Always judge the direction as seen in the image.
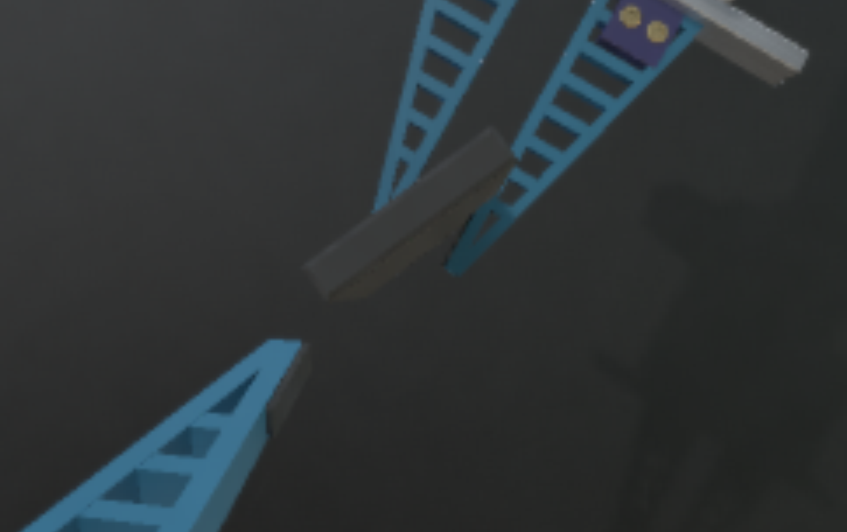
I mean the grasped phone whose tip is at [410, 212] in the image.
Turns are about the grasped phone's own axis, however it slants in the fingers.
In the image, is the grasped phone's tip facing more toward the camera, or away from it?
toward
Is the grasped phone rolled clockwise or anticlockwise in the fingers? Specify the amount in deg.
clockwise, 24°
